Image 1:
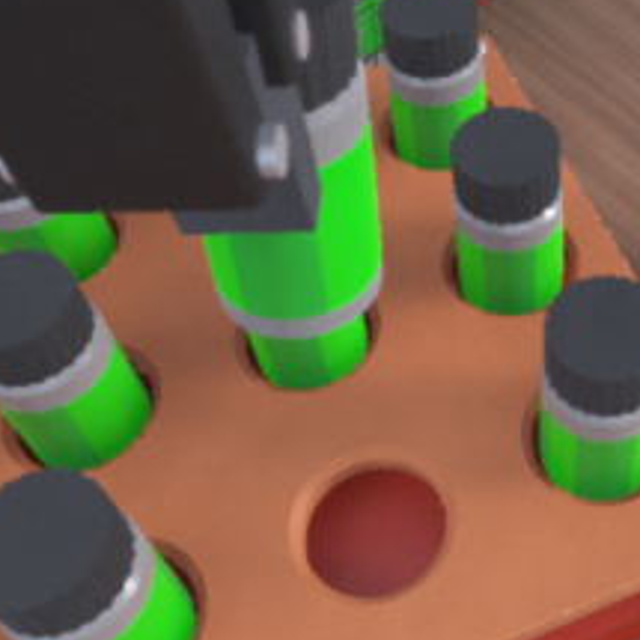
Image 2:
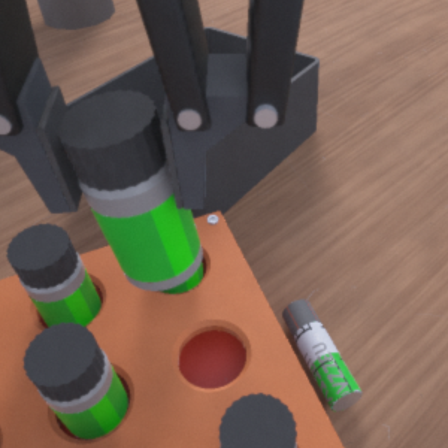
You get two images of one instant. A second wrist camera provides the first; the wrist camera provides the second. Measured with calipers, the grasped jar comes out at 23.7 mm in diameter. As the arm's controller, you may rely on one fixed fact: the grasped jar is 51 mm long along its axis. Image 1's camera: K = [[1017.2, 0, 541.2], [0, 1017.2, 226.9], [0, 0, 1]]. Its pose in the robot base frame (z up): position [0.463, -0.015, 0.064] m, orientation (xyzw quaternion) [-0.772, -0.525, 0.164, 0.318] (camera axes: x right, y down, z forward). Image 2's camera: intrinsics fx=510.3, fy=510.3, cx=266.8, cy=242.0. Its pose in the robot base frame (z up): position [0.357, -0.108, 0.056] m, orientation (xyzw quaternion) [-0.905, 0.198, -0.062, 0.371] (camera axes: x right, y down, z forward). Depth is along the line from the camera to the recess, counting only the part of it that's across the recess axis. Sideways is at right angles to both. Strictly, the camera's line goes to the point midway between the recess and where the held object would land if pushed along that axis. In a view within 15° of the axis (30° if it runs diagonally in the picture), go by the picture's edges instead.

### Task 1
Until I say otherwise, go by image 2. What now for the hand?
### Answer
Tilt the grasped jar's back end 5.5 degrees right and 4.4 degrees toward the camera, pivoting on its leading end. Move the grasped jar 9.0 mm right. Then slide it straight in.
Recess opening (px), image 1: [372, 521]
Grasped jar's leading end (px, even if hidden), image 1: [302, 285]
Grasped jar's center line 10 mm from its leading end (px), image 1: [294, 237]
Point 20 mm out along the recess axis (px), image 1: [358, 474]
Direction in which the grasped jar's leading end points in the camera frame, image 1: [-0.05, 0.72, 0.69]
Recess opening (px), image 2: [211, 353]
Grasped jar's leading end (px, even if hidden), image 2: [164, 262]
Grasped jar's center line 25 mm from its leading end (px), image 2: [140, 201]
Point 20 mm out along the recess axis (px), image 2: [207, 328]
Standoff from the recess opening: 64.0 mm
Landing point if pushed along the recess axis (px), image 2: [189, 360]
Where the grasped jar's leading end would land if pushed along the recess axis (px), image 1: [362, 479]
